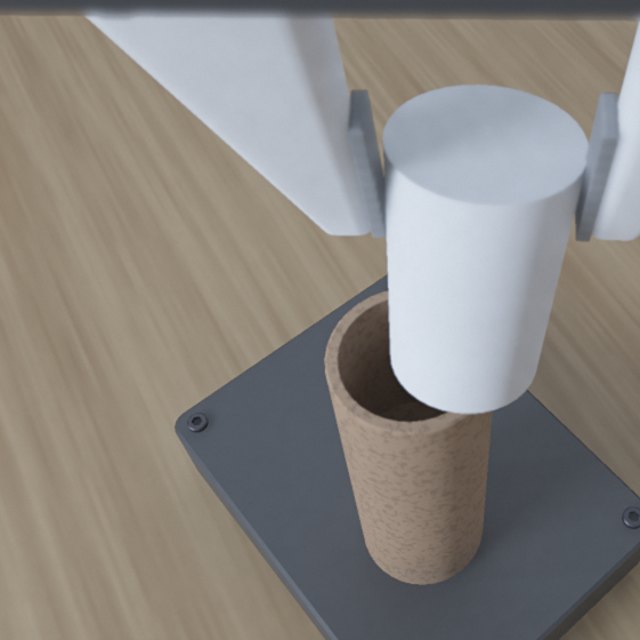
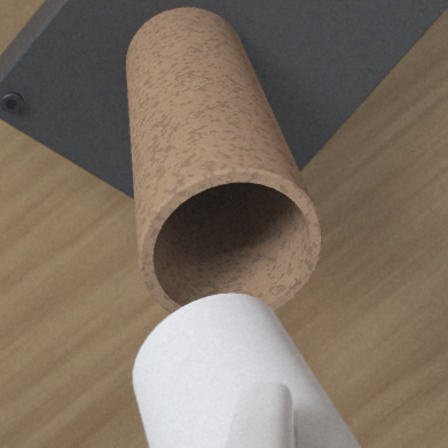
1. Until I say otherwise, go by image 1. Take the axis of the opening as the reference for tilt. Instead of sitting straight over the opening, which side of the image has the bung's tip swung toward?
Left

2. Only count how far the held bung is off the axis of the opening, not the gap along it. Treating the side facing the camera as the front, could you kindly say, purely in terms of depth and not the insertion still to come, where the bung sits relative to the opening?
In front of it

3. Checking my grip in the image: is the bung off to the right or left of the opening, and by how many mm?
Right, 8 mm

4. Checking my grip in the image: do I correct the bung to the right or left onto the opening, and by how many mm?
Left, 8 mm

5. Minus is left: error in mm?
8 mm

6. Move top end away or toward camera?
toward
